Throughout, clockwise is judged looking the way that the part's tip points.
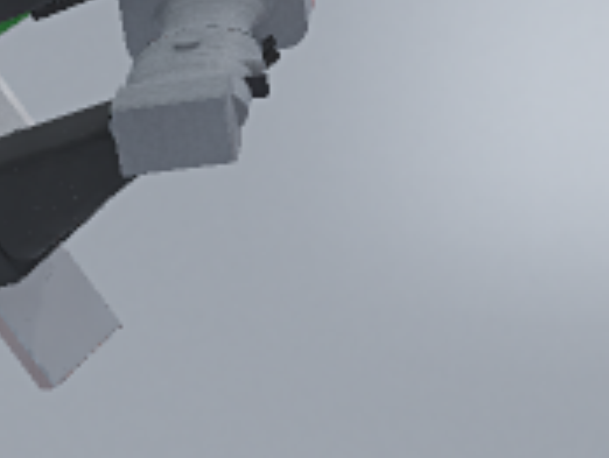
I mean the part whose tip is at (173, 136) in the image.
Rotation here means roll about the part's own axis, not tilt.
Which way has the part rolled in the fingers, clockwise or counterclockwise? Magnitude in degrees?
26° counterclockwise
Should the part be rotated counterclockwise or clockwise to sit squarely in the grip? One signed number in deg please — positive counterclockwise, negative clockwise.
-26
